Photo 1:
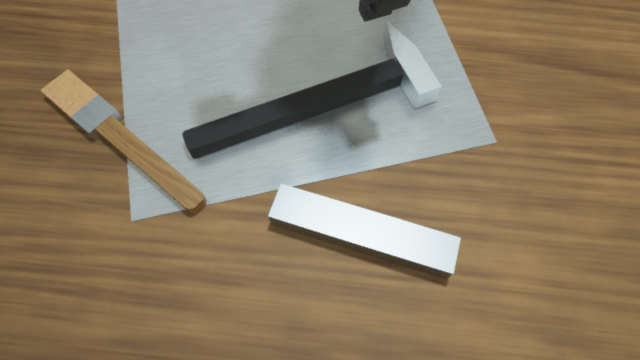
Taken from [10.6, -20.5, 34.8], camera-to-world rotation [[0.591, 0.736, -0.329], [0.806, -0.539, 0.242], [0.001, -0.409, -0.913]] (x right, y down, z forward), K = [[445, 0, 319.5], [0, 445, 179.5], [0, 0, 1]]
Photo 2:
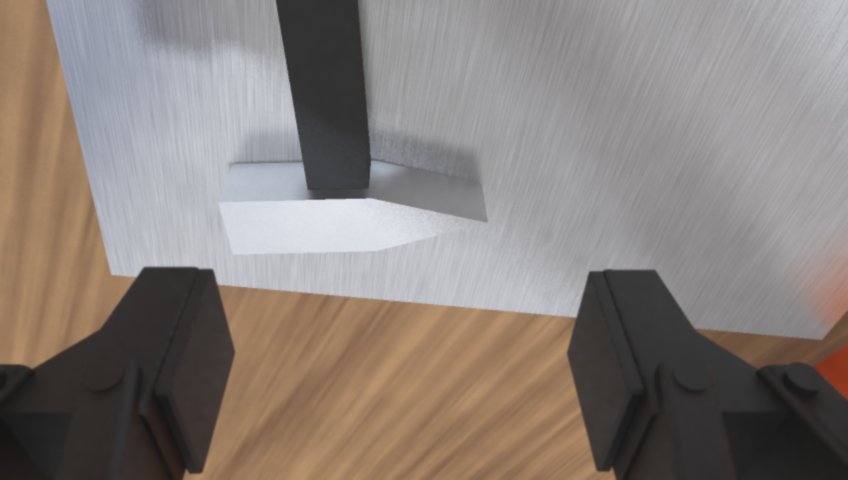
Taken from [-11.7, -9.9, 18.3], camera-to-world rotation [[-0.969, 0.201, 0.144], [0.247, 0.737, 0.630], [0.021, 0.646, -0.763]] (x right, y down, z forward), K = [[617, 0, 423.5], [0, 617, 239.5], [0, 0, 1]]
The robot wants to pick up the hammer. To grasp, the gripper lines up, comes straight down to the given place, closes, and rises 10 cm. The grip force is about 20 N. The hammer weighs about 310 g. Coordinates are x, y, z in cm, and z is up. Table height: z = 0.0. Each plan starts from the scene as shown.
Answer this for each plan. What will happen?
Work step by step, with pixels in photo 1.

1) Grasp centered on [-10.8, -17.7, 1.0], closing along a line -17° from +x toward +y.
Open fingertips: [192, 112] and [207, 169]
Their height above the table: 1.0 cm
Way in: clear.
The fingers overlap it by 0.7 cm from their tips.
Width at the pads: 2.0 cm
Once gripped, the pads press on it head-on.
Weight: about 310 g
Center of mass: [395, 73], 18.7 cm horizontally from the middle of where it's gripped
That's more twist than the pads can resist.
Answer: It swings in the fingers, since they grip too far from its center of mass.

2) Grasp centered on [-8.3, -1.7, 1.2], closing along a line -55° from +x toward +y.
Open fingertips: [352, 94] and [371, 45]
Their height above the table: 1.2 cm
Way in: a finger hits the hammer at [342, 89].
Answer: A finger hits the hammer on the way in.

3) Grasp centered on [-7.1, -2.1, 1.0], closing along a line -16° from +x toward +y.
Open fingertips: [354, 57] and [379, 107]
Their height above the table: 1.0 cm
Way in: clear.
The fingers overlap it by 0.7 cm from their tips.
Width at the pads: 2.0 cm
Once gripped, the pads press on it head-on.
Weight: about 310 g
Center of mass: [395, 73], 2.8 cm horizontally from the middle of where it's gripped
The pads can hold that.
Answer: It's held firmly, and lifts cleanly.

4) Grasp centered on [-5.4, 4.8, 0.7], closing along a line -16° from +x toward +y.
Open fingertips: [421, 36] and [449, 84]
Their height above the table: 0.7 cm
Way in: clear.
Between the pads: nothing. They close 0.6 cm to the side of it.
Answer: The fingers miss it, and close on air.

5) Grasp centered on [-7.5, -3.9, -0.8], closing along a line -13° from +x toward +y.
Open fingertips: [334, 76] and [361, 124]
Their height above the table: -0.8 cm
Way in: a finger hits the table at [353, 125].
Answer: A finger hits the table on the way in.

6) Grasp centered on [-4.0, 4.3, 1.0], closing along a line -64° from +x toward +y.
Open fingertips: [428, 93] and [452, 47]
Their height above the table: 1.0 cm
Way in: a finger hits the hammer at [437, 88].
Answer: A finger hits the hammer on the way in.
